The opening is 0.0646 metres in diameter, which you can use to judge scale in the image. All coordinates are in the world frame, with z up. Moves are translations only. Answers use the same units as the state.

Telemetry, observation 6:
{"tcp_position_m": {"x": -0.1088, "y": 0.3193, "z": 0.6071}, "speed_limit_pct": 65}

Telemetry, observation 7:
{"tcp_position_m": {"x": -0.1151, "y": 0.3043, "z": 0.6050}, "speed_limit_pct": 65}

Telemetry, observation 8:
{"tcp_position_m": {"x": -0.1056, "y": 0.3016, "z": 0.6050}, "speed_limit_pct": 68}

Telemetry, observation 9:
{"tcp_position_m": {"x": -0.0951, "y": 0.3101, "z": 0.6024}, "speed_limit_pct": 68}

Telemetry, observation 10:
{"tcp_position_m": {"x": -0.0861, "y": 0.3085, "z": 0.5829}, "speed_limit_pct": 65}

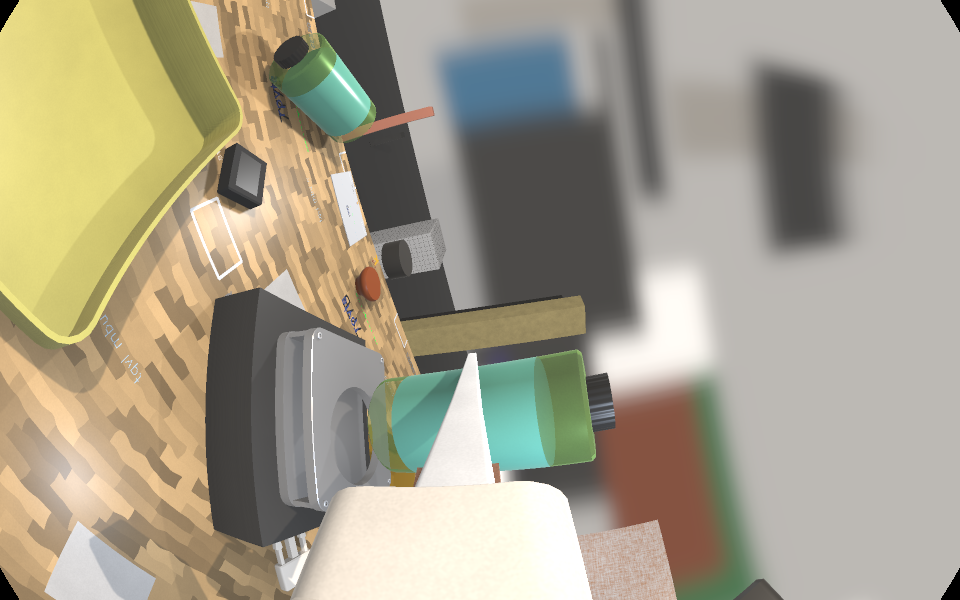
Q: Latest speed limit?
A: 65%
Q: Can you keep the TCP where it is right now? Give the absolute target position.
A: {"x": -0.0861, "y": 0.3085, "z": 0.5829}
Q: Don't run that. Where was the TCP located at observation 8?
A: {"x": -0.1056, "y": 0.3016, "z": 0.6050}
